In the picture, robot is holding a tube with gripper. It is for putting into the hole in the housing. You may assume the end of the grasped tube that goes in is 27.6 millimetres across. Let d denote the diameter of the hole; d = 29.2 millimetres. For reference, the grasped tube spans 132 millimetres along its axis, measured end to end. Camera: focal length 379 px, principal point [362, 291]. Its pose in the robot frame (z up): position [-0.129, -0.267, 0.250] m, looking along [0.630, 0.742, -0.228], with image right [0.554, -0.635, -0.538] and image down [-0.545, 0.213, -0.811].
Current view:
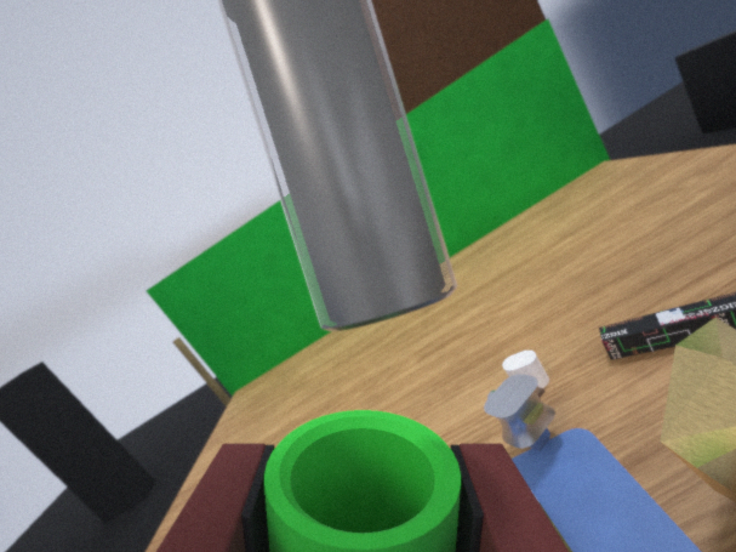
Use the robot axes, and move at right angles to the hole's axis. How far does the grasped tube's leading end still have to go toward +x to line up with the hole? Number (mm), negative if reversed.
-6.9
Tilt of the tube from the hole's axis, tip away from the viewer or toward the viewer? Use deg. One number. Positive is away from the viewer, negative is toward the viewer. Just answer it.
-11.8
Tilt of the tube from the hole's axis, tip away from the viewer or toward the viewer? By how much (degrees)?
11.8° toward
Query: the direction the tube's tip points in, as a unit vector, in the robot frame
[-0.33, 0.04, -0.94]
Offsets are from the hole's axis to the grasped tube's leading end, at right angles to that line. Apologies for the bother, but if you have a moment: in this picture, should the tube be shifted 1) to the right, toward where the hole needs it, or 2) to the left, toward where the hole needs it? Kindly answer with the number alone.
2
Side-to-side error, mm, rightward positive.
5.1 mm
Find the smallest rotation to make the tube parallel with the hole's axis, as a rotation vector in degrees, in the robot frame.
[20, 4, -7]
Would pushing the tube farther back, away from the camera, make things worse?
Yes
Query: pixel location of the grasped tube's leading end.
[389, 310]
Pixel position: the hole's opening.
[362, 462]
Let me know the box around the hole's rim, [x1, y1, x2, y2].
[289, 421, 435, 522]
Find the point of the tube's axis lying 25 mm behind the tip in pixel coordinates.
[351, 188]
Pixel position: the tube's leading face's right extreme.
[450, 292]
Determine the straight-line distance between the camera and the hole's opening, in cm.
8.5 cm
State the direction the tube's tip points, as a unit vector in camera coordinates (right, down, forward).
[0.30, 0.95, 0.03]
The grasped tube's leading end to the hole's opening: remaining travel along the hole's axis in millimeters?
30.7 mm
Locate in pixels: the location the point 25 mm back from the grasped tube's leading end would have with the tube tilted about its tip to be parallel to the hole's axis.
[392, 178]
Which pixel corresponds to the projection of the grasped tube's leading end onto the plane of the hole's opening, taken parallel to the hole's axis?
[387, 446]
